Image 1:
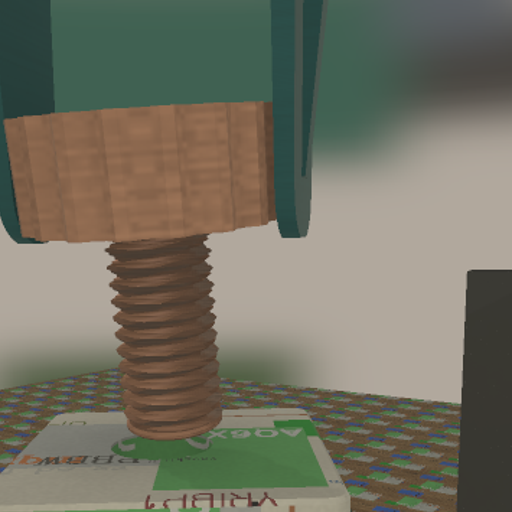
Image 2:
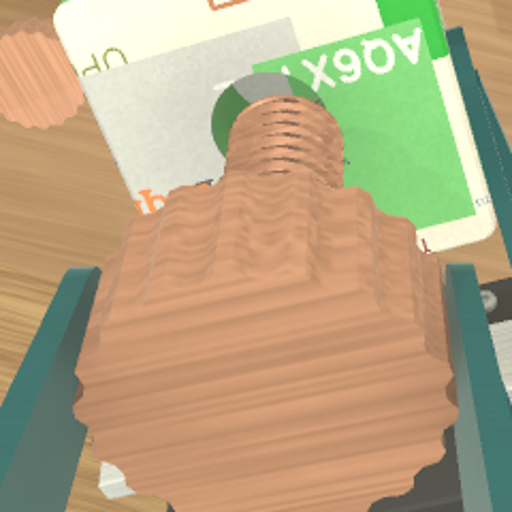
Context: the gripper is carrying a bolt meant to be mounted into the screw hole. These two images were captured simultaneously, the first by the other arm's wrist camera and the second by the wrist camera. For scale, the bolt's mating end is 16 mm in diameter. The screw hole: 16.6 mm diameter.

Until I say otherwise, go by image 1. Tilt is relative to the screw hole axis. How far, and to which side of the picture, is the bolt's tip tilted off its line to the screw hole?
3° to the right
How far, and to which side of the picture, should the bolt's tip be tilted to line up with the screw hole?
3° to the left
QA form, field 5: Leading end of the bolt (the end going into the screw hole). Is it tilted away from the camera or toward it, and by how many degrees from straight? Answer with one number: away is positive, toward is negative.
8°
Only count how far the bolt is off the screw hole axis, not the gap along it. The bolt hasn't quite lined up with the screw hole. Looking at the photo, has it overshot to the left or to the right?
It has overshot to the right.
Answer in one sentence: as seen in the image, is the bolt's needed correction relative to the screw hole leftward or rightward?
Its needed correction is leftward.
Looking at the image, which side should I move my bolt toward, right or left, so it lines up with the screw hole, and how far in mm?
Left, 2 mm
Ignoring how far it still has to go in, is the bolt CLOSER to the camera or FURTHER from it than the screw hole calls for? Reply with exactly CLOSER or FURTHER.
CLOSER
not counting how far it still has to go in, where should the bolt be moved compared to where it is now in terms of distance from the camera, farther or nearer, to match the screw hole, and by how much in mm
farther, 1 mm
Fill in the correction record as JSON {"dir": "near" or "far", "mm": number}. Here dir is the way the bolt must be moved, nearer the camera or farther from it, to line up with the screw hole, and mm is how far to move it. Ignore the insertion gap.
{"dir": "far", "mm": 1}
